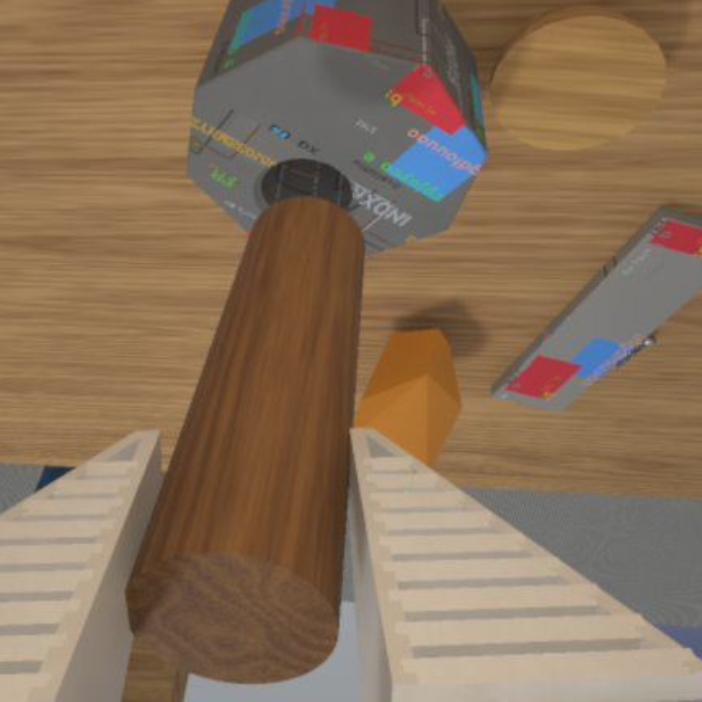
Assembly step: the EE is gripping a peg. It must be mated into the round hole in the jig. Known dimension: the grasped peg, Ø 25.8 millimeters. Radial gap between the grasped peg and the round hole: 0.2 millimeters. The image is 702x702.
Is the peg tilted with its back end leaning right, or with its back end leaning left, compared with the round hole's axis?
left
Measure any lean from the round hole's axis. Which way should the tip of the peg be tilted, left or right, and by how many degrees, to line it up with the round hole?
Left, 2 degrees
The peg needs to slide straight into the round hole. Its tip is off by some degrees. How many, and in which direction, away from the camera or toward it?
16 degrees, away from the camera.
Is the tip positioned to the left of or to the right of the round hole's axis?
right
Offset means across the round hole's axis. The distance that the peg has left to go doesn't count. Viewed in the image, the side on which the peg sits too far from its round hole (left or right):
Right
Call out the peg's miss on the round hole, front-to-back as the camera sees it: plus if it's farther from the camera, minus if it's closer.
-22 mm
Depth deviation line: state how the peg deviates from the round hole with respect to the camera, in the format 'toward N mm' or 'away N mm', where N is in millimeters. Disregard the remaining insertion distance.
toward 22 mm
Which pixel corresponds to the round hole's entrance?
(306,197)
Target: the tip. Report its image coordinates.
(307,246)
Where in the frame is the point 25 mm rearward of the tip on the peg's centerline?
(291,324)
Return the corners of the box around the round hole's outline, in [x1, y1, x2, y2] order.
[260, 163, 352, 227]
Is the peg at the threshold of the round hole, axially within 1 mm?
no
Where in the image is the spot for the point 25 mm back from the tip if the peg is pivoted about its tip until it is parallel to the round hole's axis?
(291,349)
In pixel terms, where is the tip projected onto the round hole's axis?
(289,301)
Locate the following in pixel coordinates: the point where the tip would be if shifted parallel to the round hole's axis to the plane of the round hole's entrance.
(322,141)
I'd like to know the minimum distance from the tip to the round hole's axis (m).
0.022 m
